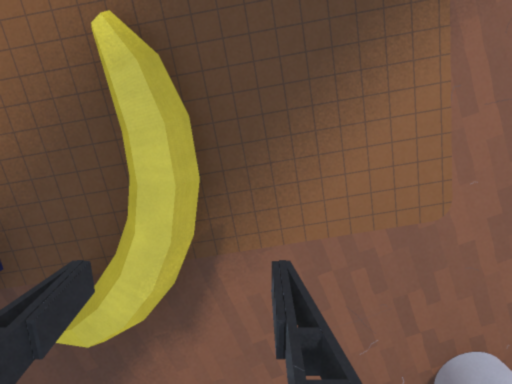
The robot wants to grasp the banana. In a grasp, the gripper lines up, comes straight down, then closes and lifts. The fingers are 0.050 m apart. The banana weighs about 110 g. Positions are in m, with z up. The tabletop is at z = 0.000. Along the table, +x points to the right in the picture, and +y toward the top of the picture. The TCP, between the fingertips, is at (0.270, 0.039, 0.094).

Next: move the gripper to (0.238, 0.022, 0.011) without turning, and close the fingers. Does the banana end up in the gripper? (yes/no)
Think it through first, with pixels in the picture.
Open fingertips: (107, 222) and (203, 222)
Their height above the table: 0.011 m
Way in: clear.
The fingers overlap it by 0.018 m from their tips.
Width at the pads: 0.037 m
Once gripped, the pads press on it about 15° from head-on.
Weight: about 110 g
Center of mass: (139, 220), 0.012 m horizontally from the middle of where it's gripped
The pads can hold that.
Answer: yes
